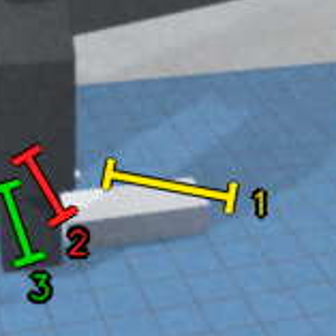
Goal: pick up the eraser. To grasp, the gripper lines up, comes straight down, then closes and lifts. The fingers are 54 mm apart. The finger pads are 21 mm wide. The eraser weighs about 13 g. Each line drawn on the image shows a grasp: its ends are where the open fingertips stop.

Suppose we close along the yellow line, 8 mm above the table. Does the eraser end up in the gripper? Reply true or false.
false
